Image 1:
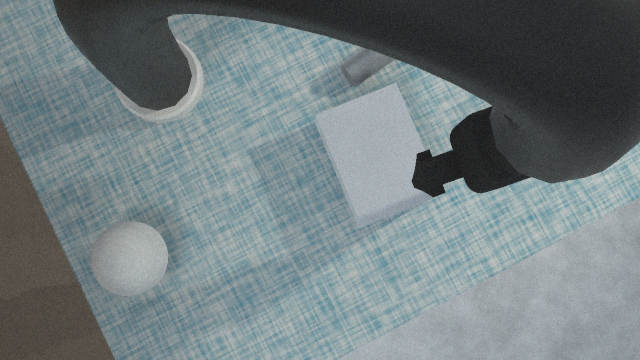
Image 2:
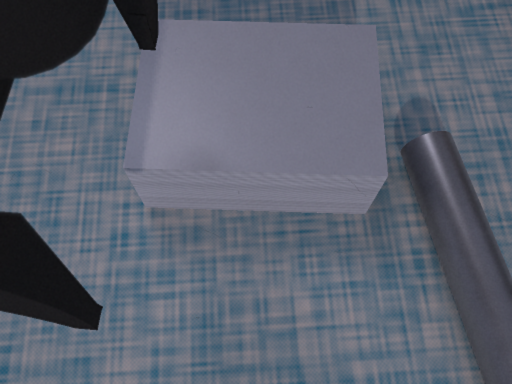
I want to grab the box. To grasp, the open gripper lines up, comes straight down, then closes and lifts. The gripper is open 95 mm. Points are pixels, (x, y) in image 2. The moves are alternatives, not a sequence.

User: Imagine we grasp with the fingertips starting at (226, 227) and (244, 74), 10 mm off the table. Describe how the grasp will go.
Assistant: A finger hits the box on the way in.

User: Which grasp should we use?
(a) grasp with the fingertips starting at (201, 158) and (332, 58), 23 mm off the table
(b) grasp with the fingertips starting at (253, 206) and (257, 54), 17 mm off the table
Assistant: (b)

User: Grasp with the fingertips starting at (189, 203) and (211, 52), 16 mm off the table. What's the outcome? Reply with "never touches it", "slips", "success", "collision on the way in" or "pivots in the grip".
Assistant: success

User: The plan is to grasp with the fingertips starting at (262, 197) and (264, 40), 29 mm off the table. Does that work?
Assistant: Yes.

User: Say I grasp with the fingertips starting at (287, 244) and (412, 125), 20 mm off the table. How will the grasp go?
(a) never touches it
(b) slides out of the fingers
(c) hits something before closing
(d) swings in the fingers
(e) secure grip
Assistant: b

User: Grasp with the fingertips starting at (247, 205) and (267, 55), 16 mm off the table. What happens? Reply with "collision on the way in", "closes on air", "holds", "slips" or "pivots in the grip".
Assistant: holds
